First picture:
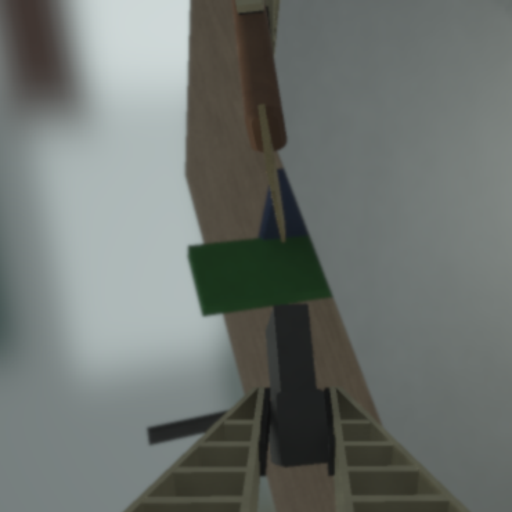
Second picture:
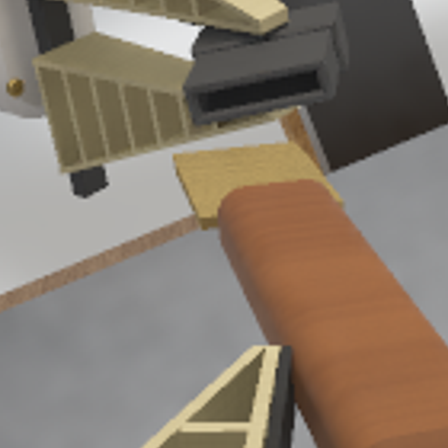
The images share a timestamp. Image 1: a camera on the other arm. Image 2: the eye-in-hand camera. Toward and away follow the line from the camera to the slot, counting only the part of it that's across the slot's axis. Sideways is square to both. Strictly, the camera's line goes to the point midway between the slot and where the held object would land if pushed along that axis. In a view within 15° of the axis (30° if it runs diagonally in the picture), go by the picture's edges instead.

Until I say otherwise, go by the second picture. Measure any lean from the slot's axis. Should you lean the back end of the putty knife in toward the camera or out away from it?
away
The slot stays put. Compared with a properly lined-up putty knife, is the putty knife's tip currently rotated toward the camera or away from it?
The tip is rotated 9° away from the camera.
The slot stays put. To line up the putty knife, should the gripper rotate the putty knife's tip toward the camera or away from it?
Rotate the tip 9° toward the camera.
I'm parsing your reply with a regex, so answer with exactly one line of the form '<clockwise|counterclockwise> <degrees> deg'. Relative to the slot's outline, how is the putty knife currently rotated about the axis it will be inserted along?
clockwise 12 deg
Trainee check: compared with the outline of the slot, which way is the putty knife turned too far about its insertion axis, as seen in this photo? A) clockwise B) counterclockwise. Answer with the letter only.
A
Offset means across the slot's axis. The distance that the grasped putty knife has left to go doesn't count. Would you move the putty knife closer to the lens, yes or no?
Yes
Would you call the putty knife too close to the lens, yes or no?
No
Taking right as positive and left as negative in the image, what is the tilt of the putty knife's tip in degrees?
-15°
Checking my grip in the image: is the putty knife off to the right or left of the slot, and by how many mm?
Left, 1 mm
